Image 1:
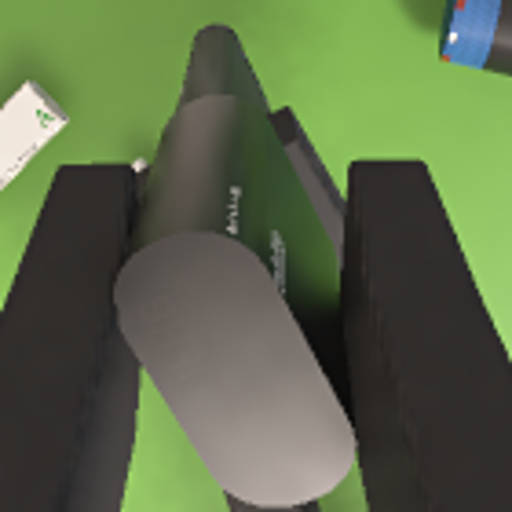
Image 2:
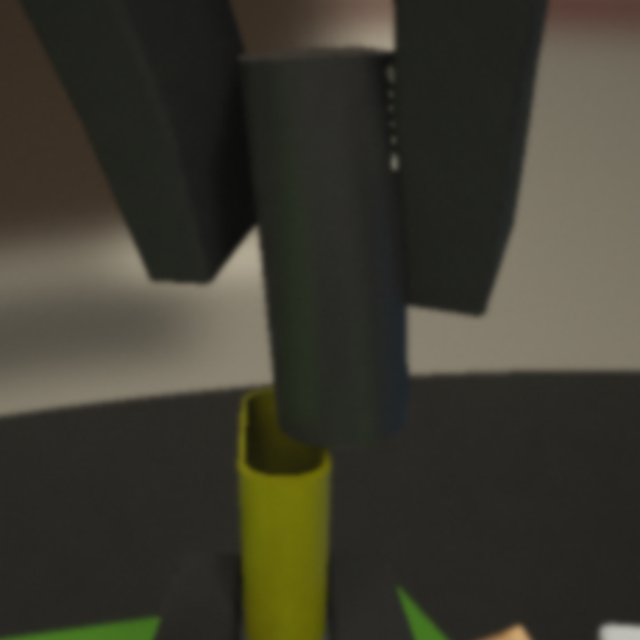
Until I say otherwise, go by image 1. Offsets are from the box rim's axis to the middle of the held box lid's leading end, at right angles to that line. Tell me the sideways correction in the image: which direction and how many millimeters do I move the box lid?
Left, 2.7 mm
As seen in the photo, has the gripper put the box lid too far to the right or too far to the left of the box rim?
It has put it too far to the right.
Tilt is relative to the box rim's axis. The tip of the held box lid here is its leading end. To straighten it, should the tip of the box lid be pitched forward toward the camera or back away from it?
The tip should be pitched back away from the camera.
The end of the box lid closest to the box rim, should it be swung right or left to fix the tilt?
It should be swung left.
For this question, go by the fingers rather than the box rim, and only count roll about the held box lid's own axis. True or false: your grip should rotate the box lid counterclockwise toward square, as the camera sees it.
False
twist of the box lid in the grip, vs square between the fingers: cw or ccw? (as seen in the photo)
ccw
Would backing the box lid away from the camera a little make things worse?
No
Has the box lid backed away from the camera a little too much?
No
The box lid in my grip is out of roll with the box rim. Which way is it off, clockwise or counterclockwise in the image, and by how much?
Counterclockwise, by 1.6°.
